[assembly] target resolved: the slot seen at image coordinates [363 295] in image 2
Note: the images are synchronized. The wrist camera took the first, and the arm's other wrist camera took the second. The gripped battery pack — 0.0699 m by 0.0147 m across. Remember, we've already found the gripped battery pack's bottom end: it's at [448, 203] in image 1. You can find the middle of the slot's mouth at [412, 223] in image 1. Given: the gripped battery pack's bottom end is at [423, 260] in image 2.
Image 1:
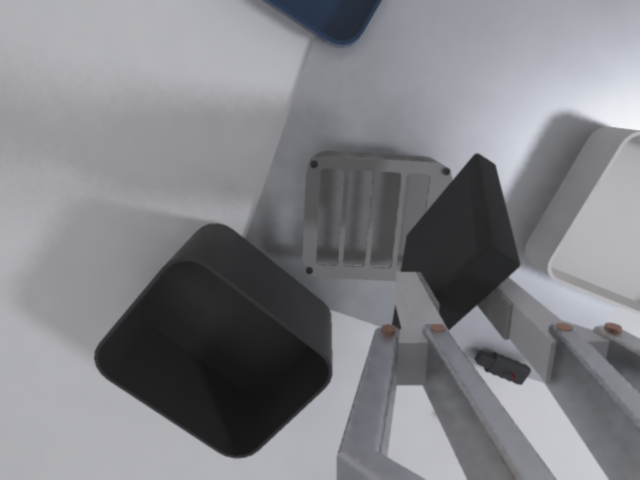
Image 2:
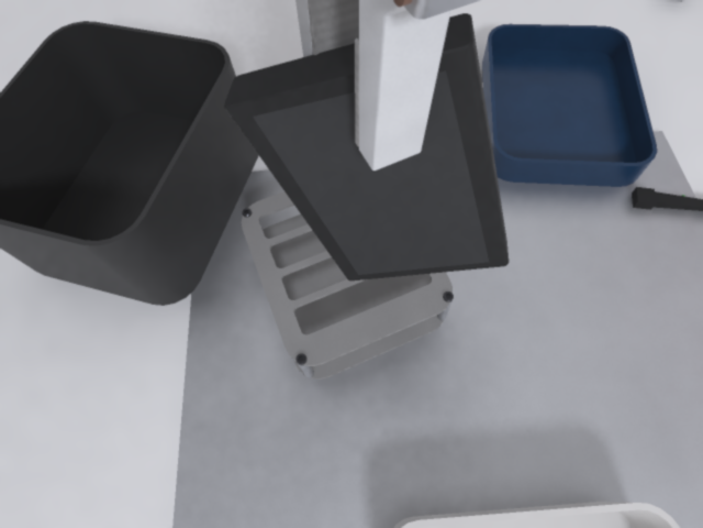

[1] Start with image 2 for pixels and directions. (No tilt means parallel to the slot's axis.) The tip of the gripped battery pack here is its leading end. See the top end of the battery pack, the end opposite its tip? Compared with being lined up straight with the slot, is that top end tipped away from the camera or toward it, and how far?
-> Away from the camera, 6 degrees.

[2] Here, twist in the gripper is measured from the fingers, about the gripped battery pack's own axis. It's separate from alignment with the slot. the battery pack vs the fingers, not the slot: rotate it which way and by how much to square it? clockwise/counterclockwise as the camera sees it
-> counterclockwise, 29°

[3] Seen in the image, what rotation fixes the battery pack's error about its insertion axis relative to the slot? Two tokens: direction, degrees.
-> anticlockwise 27

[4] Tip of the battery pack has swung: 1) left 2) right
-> 2

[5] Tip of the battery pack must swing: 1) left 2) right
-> 1

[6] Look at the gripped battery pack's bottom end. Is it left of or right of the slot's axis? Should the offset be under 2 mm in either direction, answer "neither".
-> right

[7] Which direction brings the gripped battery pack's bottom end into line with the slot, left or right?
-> left
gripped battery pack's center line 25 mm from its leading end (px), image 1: [447, 223]
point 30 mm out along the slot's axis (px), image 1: [421, 236]
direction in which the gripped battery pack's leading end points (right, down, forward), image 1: [0.24, -0.50, 0.83]
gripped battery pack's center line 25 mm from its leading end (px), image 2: [409, 226]
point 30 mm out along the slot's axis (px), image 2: [361, 269]
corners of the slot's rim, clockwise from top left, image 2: [292, 308], [419, 256], [434, 282], [303, 336]
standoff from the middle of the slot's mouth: 38.9 mm
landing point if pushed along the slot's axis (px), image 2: [417, 294]
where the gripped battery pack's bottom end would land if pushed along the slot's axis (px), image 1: [432, 189]

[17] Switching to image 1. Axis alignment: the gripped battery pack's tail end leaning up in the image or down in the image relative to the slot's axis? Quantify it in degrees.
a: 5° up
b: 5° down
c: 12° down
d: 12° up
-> c

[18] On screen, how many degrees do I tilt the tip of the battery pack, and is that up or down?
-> 12°, down
